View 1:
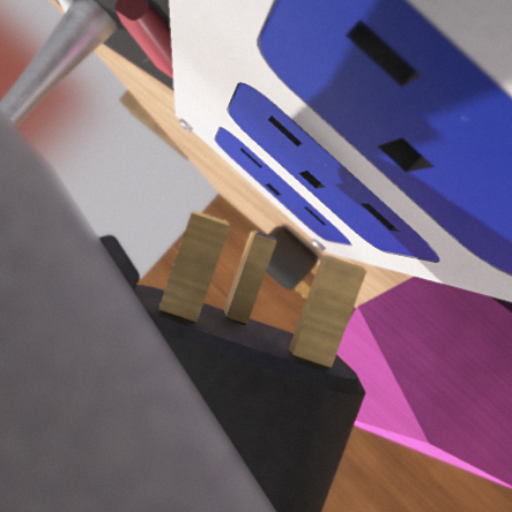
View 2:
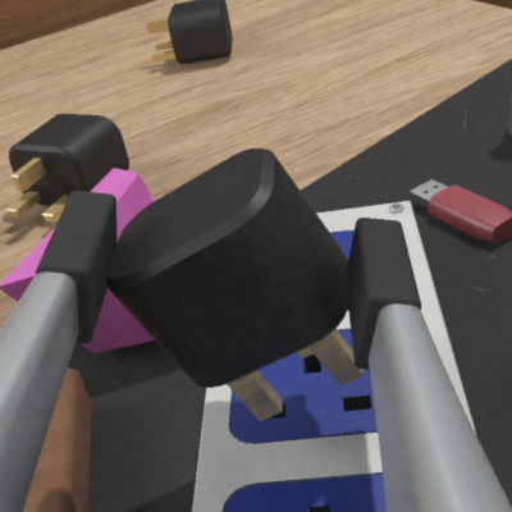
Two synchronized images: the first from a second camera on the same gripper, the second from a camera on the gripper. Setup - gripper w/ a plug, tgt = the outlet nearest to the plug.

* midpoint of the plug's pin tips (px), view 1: (269,235)
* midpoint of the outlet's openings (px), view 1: (320,177)
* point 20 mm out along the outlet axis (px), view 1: (247,256)
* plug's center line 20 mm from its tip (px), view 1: (231,343)
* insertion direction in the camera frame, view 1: [0.67, -0.74, -0.07]
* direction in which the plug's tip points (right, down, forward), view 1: [0.32, -0.94, -0.08]
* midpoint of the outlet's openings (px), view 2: (313,381)
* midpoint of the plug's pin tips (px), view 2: (310,366)
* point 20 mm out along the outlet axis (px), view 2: (302,324)
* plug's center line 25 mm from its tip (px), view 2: (254,297)
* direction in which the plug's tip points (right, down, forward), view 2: [0.56, 0.73, 0.40]
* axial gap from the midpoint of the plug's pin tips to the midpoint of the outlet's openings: 15.0 mm
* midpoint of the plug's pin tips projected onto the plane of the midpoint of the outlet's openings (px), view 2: (318,409)
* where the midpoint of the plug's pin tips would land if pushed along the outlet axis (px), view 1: (329,170)

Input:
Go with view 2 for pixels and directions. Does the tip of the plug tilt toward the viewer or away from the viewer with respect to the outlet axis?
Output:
toward

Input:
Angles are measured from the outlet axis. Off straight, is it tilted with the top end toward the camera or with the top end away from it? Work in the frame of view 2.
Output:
Top away

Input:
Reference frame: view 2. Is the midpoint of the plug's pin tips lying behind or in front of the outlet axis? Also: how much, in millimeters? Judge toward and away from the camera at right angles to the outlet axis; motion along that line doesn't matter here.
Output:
10.4 mm in front

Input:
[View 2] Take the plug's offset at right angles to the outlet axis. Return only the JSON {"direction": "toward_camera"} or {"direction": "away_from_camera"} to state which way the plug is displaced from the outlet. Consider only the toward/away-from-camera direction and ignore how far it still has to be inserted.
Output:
{"direction": "toward_camera"}

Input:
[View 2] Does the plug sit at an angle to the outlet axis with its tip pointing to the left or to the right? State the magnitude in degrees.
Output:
23° right

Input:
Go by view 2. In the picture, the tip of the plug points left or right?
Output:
right
